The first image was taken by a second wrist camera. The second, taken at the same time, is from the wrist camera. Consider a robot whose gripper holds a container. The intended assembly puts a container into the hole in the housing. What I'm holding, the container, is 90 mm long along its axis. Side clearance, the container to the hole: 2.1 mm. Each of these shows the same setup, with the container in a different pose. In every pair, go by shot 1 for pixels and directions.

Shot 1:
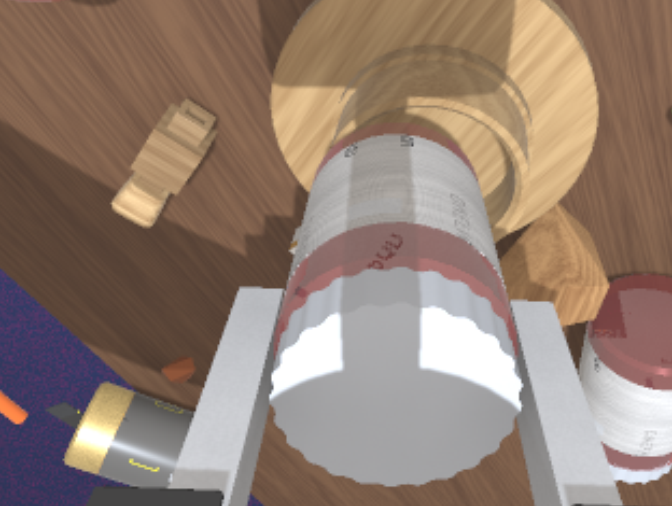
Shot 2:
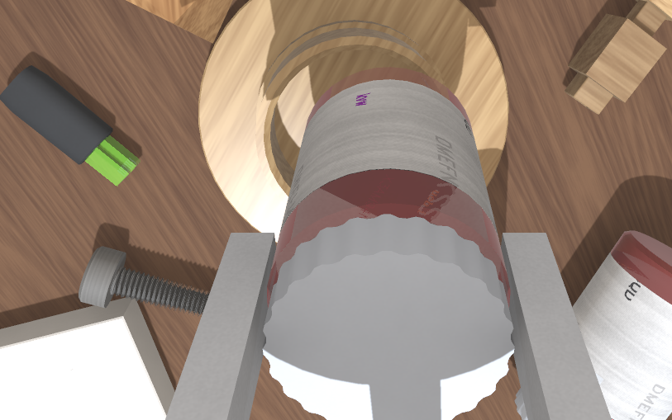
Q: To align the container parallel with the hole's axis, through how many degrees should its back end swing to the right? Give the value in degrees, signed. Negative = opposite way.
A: -5
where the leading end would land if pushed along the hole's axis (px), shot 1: (398, 185)
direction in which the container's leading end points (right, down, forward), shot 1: [0.00, -0.52, 0.86]
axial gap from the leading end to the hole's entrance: 8 mm

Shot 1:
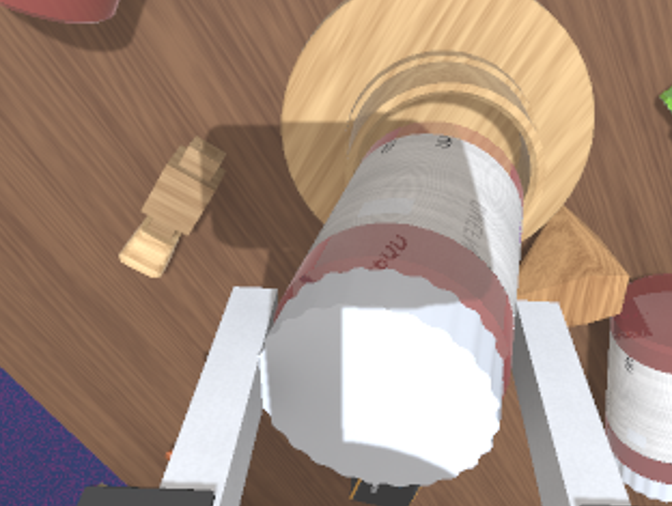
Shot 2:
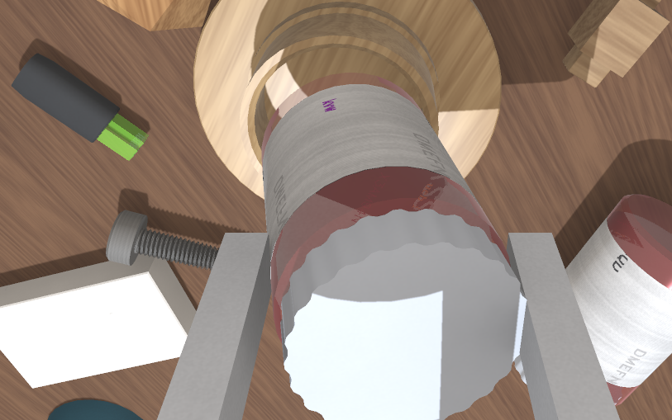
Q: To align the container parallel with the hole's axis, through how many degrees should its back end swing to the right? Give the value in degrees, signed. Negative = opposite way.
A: 12
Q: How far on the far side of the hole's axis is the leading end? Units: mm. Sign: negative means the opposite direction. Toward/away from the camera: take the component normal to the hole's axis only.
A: -1
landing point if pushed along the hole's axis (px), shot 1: (435, 180)
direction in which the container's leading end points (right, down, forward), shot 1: [0.20, -0.52, 0.83]
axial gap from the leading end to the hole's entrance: 14 mm

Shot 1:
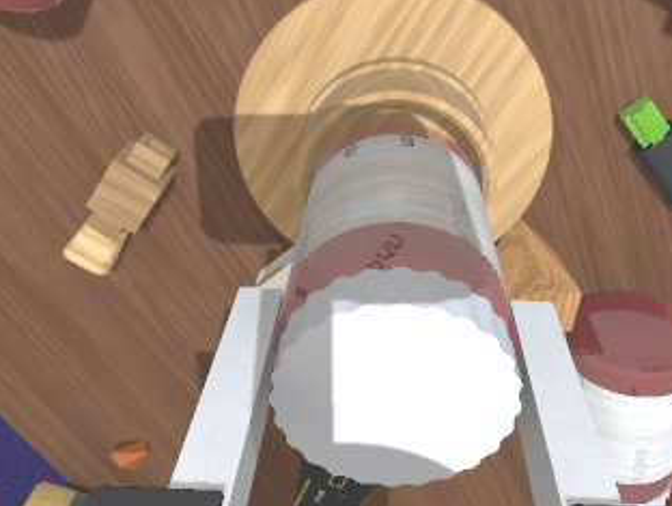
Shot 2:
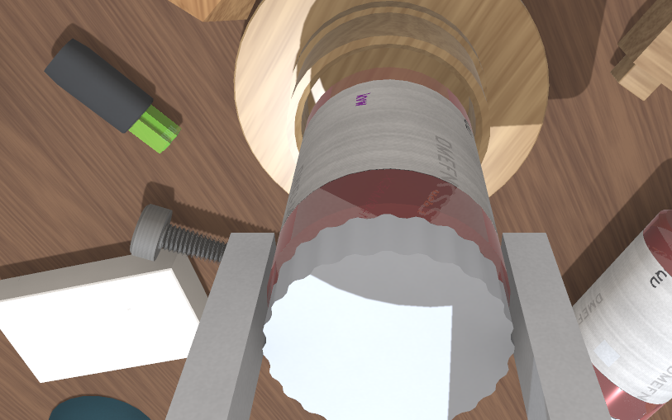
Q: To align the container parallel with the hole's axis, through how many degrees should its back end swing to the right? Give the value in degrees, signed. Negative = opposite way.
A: 0
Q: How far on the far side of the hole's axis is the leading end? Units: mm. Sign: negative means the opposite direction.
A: 0
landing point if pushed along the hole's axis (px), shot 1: (395, 189)
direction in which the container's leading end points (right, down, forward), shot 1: [0.00, -0.52, 0.86]
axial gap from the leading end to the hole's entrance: 7 mm
